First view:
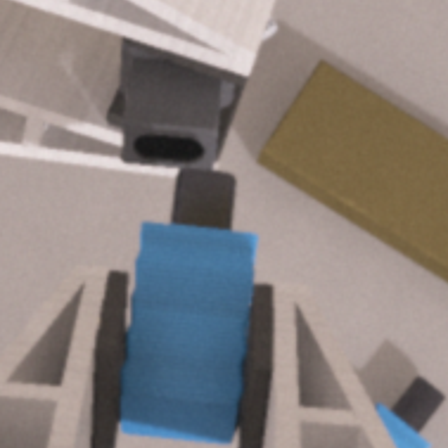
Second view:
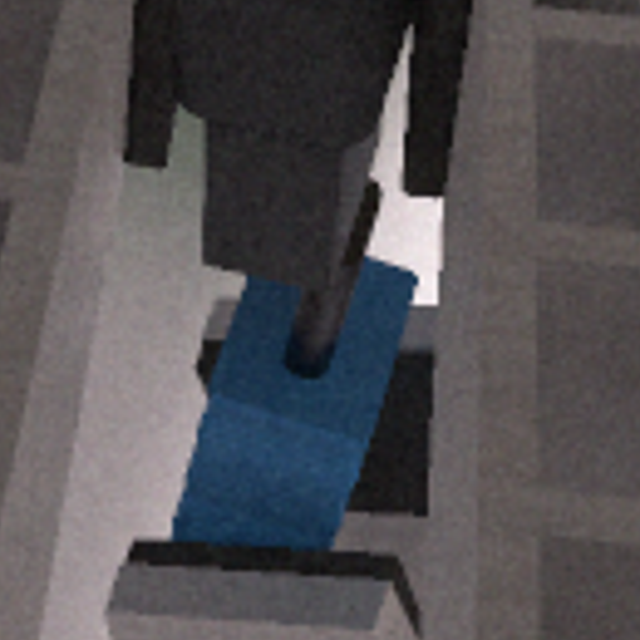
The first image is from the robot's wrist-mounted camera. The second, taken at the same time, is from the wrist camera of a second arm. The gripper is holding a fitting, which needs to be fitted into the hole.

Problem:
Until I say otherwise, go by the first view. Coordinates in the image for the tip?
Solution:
(206, 176)

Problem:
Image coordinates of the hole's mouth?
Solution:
(168, 149)

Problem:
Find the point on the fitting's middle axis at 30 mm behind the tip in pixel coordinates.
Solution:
(179, 411)

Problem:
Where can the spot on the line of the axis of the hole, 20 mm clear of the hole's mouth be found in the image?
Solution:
(153, 278)

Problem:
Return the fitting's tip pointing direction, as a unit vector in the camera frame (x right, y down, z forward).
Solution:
[0.08, -0.86, 0.50]

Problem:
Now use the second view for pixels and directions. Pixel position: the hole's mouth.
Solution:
(292, 202)

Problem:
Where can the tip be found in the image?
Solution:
(350, 219)

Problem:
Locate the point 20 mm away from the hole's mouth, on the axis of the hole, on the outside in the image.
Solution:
(278, 428)

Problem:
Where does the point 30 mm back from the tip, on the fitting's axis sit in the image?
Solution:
(258, 519)

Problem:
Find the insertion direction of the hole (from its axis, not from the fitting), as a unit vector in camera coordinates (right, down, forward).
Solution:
[0.06, -0.72, -0.69]

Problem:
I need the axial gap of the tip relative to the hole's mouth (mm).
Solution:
6.1 mm

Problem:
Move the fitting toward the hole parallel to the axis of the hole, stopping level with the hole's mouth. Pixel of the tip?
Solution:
(357, 145)

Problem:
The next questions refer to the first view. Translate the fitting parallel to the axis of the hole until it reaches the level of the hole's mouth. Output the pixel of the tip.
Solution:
(210, 138)

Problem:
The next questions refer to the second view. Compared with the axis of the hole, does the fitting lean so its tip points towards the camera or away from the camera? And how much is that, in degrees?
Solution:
0°

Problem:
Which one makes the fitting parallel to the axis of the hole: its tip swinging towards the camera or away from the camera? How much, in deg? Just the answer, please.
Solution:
0°

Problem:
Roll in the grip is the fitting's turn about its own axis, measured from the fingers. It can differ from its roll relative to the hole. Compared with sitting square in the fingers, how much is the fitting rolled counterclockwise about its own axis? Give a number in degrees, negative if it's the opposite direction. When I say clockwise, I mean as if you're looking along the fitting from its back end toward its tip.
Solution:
0

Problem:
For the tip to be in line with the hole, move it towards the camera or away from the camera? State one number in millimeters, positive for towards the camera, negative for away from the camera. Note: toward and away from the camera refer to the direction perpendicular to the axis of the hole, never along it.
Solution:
4.2

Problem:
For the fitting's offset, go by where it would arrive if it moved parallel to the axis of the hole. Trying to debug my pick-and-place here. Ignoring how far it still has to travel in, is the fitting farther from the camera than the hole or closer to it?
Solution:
Farther

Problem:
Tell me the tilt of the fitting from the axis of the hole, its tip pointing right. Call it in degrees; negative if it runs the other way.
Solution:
8

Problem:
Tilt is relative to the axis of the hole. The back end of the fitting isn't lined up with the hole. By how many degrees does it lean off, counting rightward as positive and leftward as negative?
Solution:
-8°

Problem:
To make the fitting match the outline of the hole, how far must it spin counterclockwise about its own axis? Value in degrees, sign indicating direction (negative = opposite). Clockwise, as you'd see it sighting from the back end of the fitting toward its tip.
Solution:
0

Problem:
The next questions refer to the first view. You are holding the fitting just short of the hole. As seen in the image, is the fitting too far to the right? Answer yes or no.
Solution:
Yes

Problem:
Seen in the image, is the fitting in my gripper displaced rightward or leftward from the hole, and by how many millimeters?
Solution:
Rightward, 4.6 mm

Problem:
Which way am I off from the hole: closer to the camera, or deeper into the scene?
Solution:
Closer to the camera.
